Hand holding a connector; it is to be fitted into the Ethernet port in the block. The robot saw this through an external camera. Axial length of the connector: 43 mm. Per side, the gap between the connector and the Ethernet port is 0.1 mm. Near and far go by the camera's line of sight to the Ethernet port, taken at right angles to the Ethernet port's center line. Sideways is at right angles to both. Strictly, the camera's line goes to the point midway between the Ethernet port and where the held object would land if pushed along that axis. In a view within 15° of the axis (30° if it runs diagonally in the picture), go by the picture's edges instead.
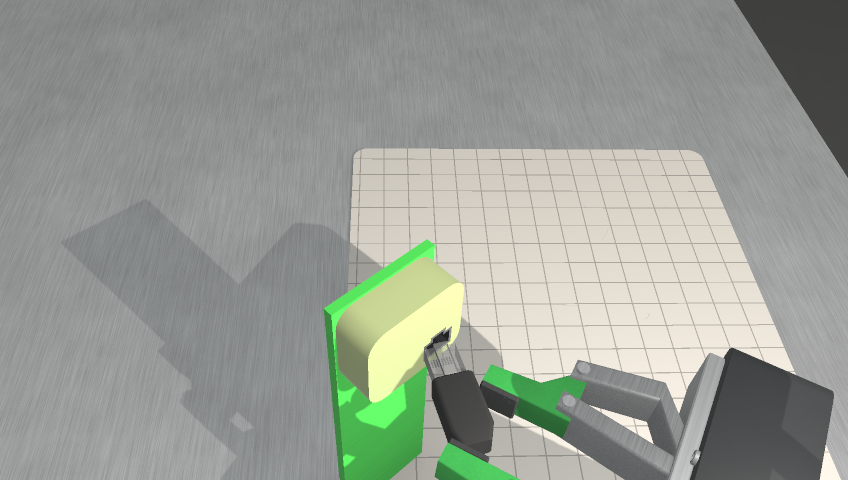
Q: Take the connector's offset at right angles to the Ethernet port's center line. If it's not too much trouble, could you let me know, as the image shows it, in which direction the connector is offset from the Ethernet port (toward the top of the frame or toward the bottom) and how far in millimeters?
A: Toward the bottom of the frame, 1.7 mm

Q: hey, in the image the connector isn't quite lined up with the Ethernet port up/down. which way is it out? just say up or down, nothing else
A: down

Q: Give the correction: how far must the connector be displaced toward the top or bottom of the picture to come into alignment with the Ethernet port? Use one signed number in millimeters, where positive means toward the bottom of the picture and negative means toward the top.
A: -1.7 mm

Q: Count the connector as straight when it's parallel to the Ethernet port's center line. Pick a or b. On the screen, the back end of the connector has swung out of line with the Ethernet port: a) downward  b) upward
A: a

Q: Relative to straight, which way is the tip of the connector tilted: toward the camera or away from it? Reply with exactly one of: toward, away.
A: away

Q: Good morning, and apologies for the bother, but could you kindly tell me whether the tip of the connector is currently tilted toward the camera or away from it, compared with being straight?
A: Away
